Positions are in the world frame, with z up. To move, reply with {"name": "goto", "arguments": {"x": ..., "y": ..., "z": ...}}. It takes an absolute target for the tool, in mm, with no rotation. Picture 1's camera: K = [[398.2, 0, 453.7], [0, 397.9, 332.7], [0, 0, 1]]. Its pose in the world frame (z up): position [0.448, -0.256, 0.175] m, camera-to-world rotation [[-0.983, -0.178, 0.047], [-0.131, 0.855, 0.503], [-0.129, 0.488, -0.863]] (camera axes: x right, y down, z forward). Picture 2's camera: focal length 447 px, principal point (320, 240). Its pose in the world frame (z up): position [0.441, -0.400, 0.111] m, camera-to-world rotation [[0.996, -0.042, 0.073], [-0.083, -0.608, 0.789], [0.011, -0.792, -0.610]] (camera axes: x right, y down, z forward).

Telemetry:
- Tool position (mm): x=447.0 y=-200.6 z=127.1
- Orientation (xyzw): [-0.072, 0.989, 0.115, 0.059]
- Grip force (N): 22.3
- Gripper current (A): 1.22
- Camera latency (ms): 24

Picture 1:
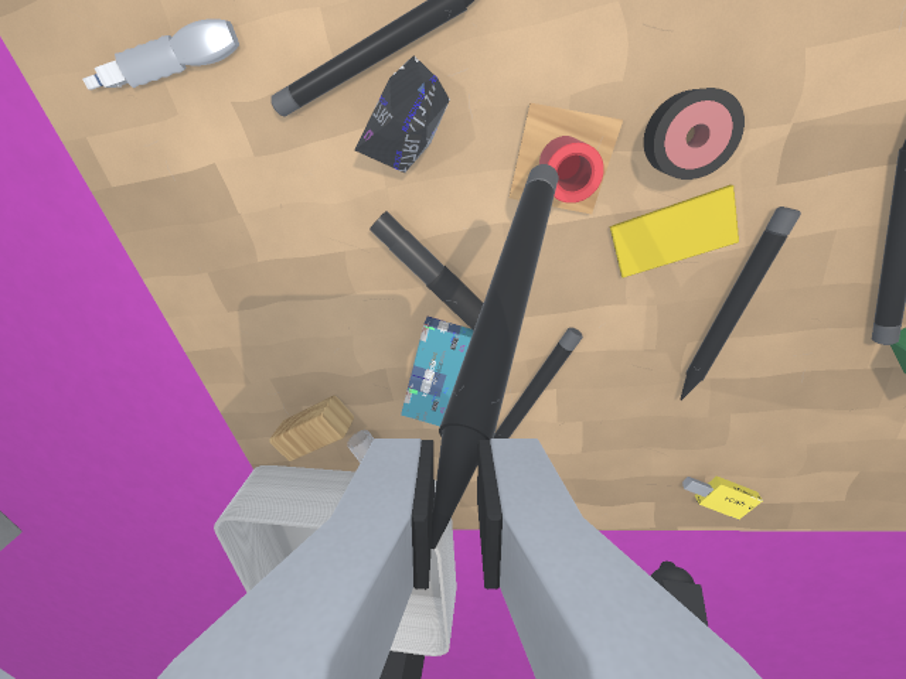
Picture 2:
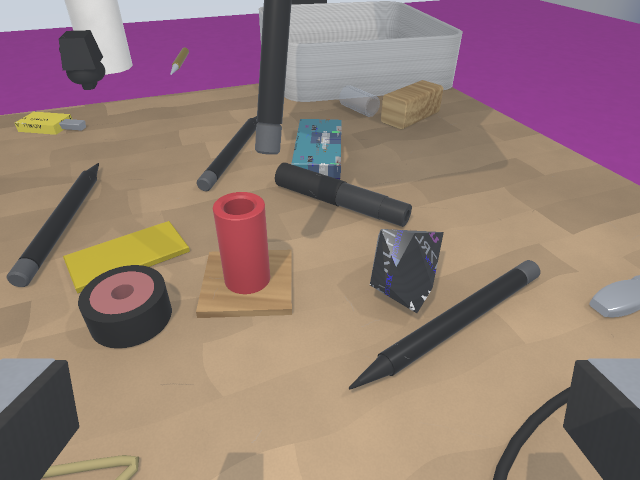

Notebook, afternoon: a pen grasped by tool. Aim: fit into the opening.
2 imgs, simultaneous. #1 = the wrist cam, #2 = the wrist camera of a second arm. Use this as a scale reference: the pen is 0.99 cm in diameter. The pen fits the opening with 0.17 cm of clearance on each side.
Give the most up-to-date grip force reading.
22.3 N
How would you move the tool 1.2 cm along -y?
{"name": "goto", "arguments": {"x": 447.0, "y": -212.6, "z": 127.1}}
